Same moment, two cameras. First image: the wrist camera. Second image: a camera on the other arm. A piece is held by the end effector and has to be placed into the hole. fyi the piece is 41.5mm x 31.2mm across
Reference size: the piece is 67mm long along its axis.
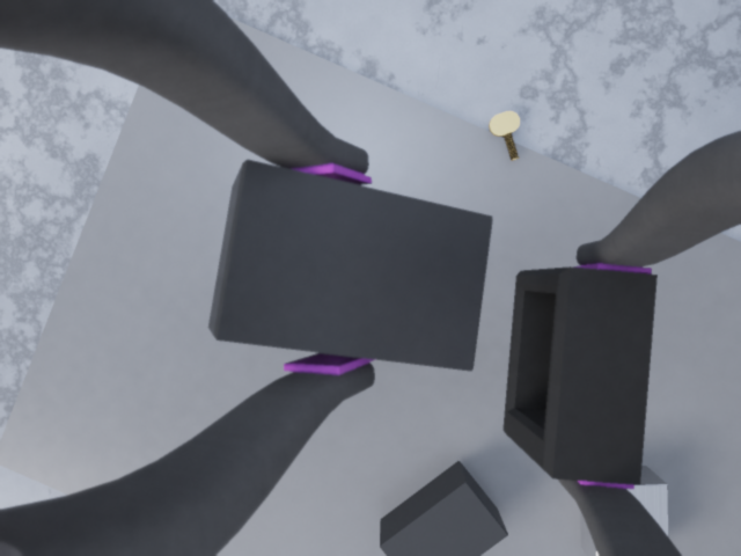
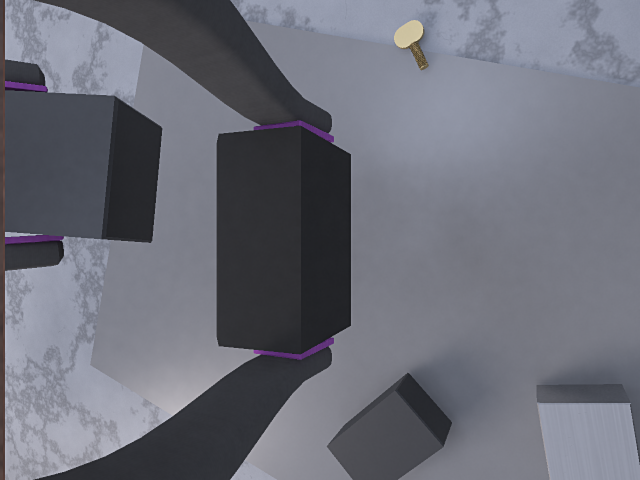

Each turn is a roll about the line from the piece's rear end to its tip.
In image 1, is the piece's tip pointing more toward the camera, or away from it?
away
